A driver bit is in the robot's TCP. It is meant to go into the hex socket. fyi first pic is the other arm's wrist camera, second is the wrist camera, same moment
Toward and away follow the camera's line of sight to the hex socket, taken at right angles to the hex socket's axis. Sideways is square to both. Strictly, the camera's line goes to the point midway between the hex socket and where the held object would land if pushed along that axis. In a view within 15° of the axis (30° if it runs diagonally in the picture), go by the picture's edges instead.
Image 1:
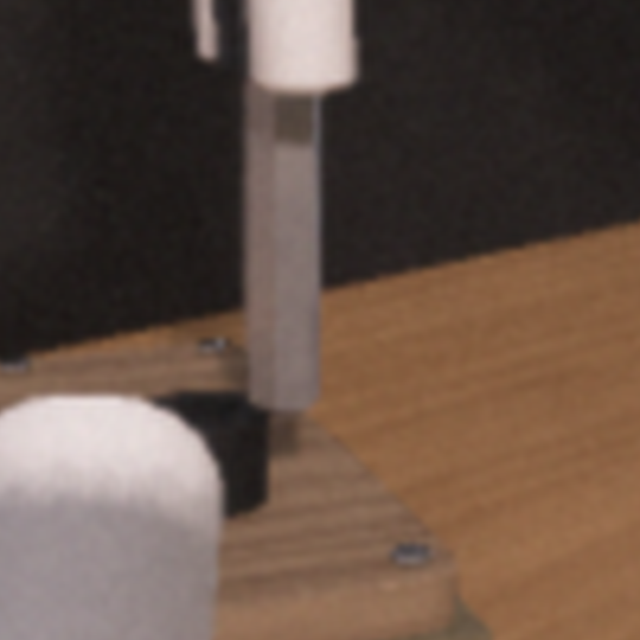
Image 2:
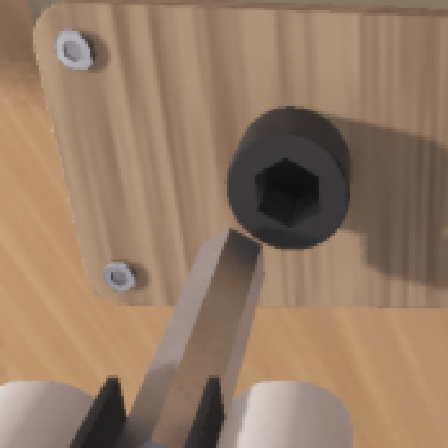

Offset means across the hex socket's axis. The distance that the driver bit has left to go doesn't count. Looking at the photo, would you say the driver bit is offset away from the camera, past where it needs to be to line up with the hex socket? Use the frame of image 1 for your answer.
No
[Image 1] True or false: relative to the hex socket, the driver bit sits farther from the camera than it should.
False
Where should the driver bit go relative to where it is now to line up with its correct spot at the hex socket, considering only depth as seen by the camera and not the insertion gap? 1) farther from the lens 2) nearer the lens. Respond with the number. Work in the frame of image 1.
1
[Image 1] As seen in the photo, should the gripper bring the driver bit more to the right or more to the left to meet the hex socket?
It should bring it more to the left.
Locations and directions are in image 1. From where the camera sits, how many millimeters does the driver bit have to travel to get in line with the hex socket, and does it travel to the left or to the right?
10.0 mm, to the left
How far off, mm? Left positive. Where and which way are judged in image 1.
-10.0 mm
